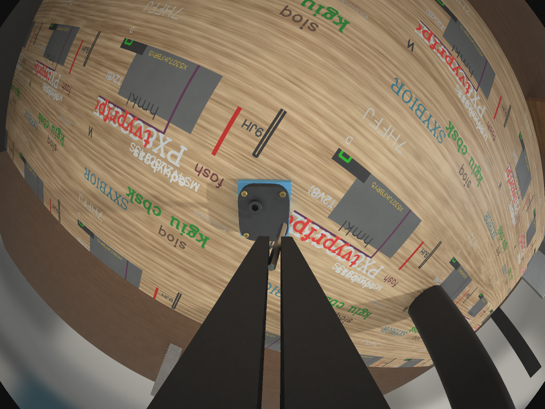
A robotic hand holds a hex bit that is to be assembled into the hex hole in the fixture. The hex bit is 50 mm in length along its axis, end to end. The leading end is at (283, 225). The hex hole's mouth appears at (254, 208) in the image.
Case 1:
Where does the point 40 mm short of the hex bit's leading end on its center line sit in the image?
(274, 256)
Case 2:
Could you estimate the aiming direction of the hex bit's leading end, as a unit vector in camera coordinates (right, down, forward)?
[0.18, -0.34, 0.92]
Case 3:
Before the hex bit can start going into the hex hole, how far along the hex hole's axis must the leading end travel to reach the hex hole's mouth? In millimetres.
9.5 mm
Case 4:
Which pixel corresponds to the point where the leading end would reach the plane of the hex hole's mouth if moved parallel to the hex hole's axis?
(283, 219)
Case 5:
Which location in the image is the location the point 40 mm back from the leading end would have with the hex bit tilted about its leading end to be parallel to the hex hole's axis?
(285, 258)
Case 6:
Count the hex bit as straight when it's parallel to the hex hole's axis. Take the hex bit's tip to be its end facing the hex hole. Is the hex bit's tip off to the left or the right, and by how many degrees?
The right, 9°
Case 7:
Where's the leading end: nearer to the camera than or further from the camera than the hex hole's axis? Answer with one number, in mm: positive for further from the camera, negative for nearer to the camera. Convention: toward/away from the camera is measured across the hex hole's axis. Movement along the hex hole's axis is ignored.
7.4
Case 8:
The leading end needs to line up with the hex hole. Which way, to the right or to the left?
left
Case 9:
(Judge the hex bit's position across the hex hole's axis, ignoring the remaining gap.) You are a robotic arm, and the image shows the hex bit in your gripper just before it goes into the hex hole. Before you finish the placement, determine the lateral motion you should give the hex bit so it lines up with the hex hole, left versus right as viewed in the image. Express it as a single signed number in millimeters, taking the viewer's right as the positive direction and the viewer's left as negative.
-22.4 mm
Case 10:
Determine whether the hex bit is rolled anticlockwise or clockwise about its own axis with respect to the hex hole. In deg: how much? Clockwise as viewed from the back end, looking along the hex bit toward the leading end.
Can't tell exactly from this view: somewhere between 30° clockwise and 8° anticlockwise. A closer look or another angle would help.
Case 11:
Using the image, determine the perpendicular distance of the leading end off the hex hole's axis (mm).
23.6 mm
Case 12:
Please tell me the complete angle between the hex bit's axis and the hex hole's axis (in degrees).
9°
